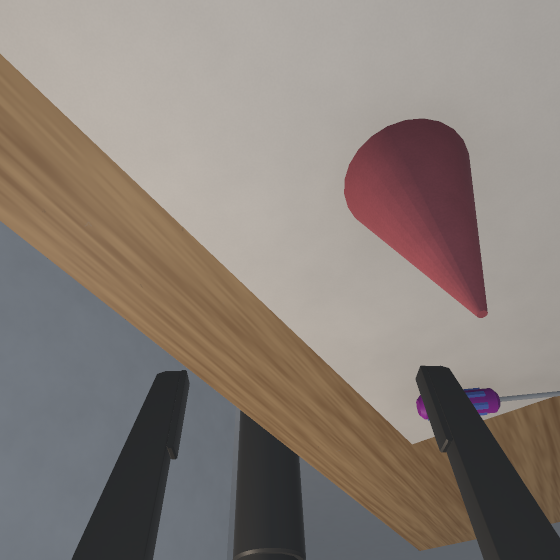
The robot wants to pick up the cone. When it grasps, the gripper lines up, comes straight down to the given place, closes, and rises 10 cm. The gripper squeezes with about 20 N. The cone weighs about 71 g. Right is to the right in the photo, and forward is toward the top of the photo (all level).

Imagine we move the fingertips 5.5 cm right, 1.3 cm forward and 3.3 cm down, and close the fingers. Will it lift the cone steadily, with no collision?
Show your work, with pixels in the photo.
Open fingertips: (357, 269) and (555, 266)
Their height above the table: 6.4 cm
Way in: clear.
The fingers overlap it by 2.2 cm from their tips.
Width at the pads: 1.6 cm
Once gripped, the pads press on it about 15° from head-on.
Weight: about 71 g
Center of mass: (420, 206), 0.0 cm horizontally from the middle of where it's gripped
The pads can hold that.
Answer: Yes

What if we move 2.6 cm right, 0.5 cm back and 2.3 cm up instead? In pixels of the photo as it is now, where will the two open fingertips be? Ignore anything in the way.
(279, 457) and (536, 450)

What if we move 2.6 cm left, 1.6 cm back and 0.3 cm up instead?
(114, 416) and (329, 411)

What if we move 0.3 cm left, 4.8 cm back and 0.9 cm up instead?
(197, 478) and (388, 473)

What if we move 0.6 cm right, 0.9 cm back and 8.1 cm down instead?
(229, 243) and (376, 241)

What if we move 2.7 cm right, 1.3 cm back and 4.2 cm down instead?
(275, 307) and (445, 305)

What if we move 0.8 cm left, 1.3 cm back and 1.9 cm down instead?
(177, 355) and (371, 351)

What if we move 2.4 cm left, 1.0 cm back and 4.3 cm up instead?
(65, 557) and (361, 548)

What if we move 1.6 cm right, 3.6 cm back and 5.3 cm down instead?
(252, 326) and (402, 324)
